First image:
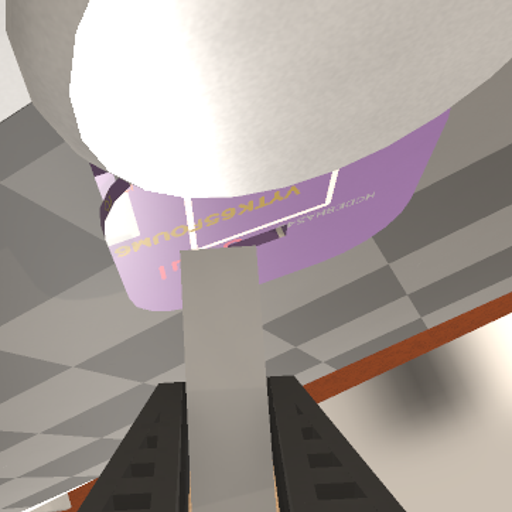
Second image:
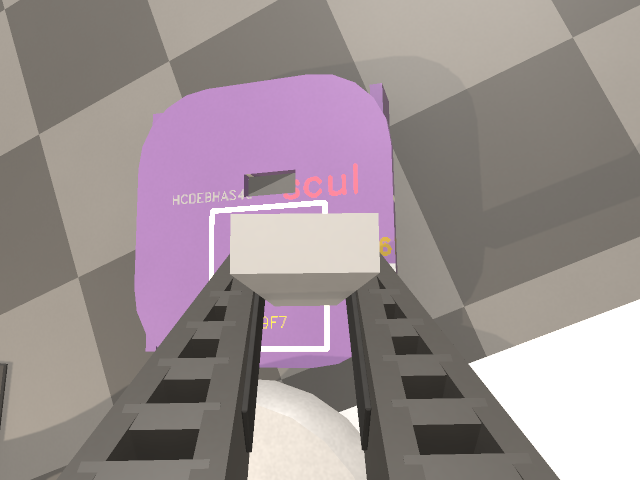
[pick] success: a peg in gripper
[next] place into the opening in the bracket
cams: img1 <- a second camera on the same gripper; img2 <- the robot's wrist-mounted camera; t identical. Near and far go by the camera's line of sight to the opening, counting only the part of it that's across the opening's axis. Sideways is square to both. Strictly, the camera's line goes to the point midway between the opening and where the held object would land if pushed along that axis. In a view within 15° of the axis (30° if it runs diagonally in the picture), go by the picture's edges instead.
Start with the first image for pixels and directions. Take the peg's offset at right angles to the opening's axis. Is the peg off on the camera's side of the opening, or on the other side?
the camera's side

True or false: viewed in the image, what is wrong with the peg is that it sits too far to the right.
False

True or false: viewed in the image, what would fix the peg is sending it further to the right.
True

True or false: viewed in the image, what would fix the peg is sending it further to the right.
True

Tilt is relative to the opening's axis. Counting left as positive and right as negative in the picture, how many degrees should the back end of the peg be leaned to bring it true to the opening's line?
-17°

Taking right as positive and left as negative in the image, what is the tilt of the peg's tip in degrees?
17°
